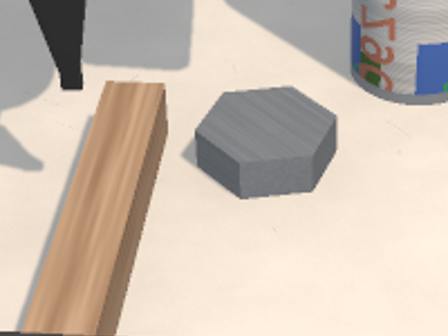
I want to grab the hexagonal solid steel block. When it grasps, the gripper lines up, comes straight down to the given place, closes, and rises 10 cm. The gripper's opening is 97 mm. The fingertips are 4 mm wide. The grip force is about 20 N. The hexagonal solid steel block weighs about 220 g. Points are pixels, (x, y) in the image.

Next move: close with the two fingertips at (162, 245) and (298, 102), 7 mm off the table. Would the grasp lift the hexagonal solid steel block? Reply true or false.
true
